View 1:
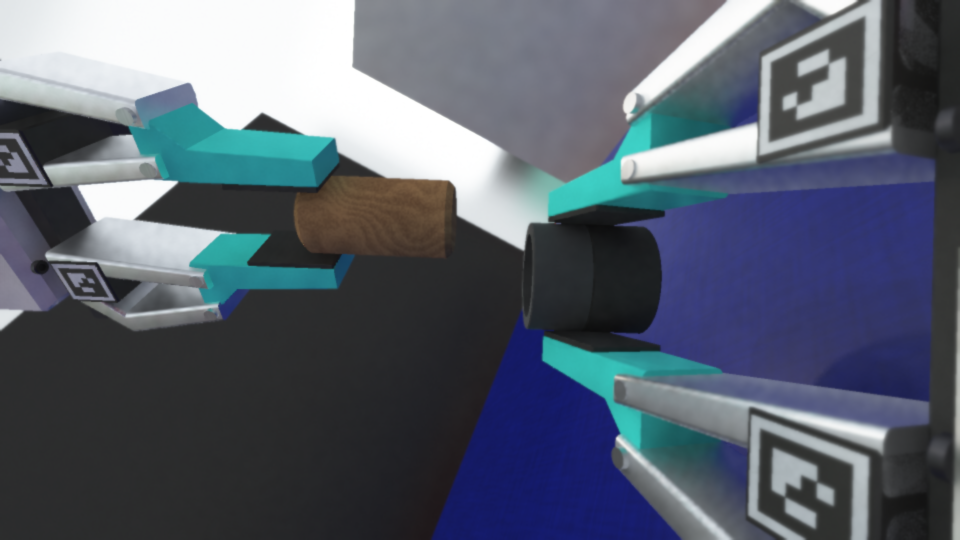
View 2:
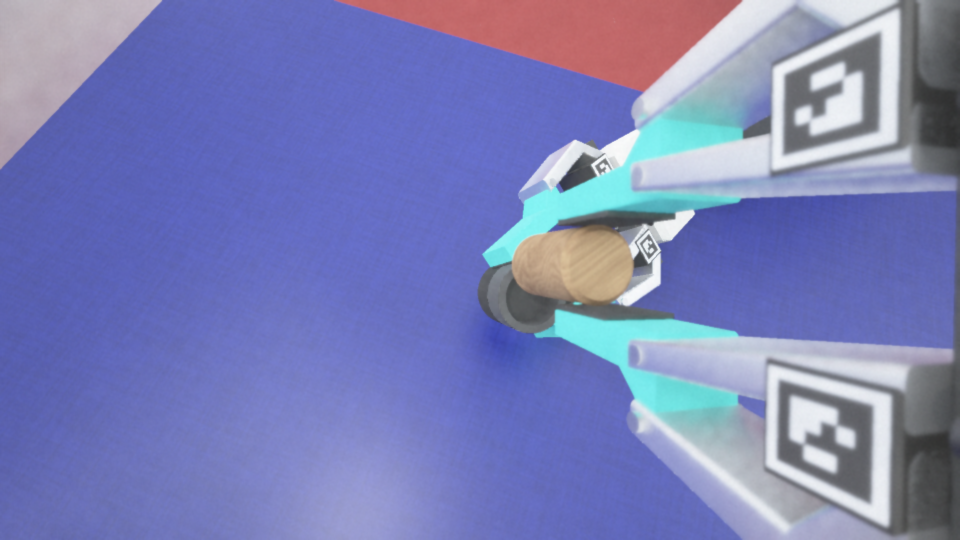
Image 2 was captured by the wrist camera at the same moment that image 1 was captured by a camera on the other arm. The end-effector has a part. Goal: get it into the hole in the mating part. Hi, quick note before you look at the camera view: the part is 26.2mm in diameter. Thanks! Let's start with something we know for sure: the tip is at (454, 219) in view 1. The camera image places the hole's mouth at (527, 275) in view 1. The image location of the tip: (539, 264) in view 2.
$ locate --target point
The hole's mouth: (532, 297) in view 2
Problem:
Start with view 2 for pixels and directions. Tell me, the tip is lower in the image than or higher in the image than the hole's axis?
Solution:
Higher
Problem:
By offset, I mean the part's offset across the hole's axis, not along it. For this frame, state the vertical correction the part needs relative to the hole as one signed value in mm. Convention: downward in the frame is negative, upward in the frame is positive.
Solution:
-15.2 mm
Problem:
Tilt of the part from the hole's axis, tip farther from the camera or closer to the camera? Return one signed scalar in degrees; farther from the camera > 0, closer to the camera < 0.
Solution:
0.4
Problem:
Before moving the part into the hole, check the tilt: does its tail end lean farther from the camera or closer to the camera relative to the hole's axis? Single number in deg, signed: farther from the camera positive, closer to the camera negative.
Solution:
-0.4
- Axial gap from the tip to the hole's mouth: 25.6 mm
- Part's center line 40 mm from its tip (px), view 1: (336, 215)
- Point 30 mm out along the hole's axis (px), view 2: (560, 302)
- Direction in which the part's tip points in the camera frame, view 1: [1.00, 0.04, -0.03]
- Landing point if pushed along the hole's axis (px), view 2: (517, 264)
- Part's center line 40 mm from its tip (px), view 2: (585, 265)
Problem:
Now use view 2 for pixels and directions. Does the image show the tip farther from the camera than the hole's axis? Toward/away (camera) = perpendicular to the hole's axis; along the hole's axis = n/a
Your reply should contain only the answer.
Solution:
No
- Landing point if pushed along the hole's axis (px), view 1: (530, 222)
